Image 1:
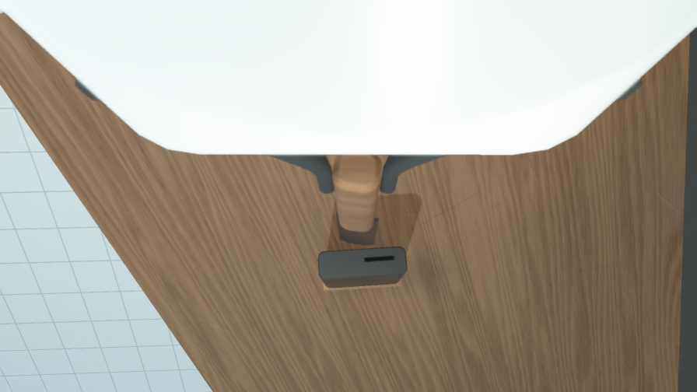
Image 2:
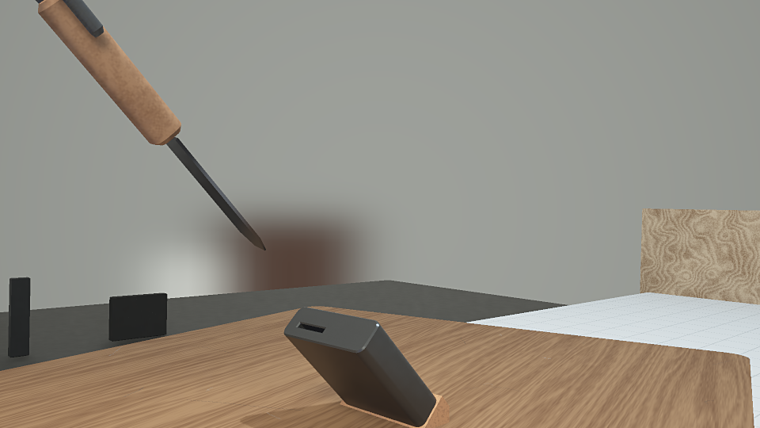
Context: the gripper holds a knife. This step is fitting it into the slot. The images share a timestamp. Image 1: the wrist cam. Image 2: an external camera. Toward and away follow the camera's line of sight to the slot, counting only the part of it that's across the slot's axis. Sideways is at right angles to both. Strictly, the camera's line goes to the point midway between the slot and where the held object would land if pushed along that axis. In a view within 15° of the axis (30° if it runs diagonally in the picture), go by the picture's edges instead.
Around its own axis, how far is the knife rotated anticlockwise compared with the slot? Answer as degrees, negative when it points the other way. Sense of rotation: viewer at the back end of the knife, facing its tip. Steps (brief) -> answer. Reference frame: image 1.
Across its tip, its midline runs from (348, 242) to (365, 244)
Matched to the slot, that would run from (348, 244) to (366, 243)
So it's rolled about 13° clockwise
Final answer: -13
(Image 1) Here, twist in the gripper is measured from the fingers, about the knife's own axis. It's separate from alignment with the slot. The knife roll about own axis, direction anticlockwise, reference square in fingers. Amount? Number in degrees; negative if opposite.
-9
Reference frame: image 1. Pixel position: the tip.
(357, 243)
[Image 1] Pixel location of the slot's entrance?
(379, 258)
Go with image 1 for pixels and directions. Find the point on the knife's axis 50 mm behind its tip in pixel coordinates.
(357, 223)
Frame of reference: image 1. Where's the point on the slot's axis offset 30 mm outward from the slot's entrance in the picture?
(381, 251)
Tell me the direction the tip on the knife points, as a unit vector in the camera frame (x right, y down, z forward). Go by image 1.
[0.01, 0.28, 0.96]
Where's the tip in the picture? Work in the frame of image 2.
(260, 247)
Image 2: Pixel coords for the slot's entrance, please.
(310, 327)
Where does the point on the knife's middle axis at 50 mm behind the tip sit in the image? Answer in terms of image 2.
(189, 162)
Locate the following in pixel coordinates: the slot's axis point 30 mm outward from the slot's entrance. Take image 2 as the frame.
(277, 288)
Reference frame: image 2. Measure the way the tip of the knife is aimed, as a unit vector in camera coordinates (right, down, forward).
[0.47, 0.71, 0.52]
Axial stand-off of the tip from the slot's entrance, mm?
60.4 mm
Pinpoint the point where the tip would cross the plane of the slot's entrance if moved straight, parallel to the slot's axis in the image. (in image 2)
(330, 331)
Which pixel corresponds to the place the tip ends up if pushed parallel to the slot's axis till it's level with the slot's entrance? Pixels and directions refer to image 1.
(357, 259)
